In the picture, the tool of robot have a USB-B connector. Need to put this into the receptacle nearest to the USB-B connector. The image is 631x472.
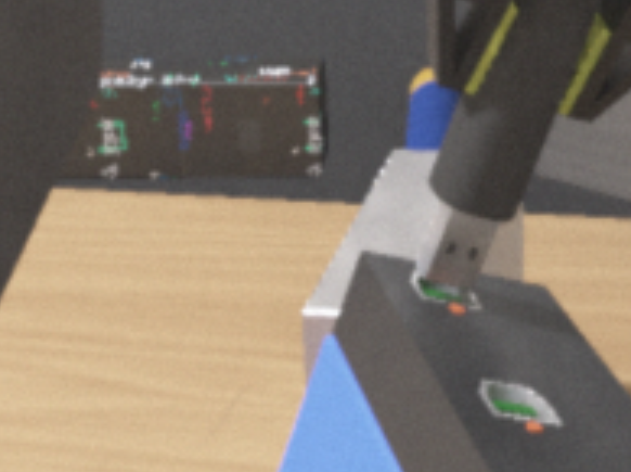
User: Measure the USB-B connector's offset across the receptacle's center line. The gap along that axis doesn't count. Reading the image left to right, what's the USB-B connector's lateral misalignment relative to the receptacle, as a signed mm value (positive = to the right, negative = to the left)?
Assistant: -1.2 mm
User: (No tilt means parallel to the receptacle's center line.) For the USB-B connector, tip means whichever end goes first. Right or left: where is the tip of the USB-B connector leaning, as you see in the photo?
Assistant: left
